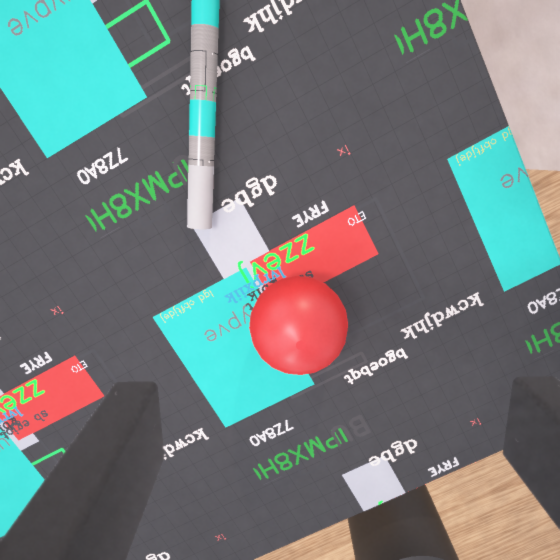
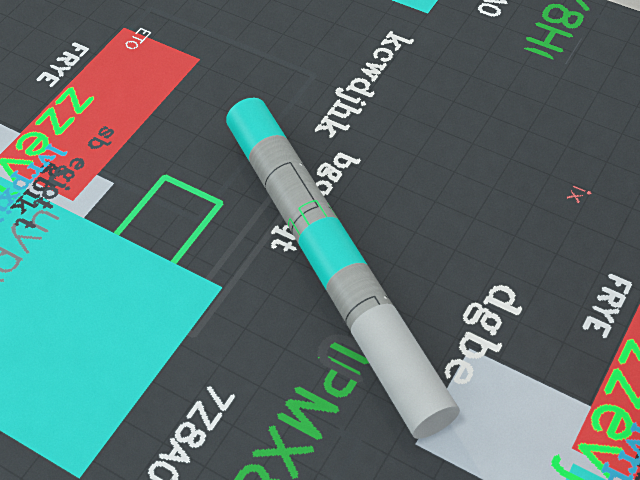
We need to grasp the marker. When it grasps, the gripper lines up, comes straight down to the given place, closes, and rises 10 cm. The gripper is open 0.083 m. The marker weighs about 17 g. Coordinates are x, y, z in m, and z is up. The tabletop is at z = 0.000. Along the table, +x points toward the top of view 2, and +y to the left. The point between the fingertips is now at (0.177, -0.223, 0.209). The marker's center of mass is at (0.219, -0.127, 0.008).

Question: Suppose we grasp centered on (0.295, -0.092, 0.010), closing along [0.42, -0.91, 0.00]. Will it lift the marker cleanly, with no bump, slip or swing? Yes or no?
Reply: No
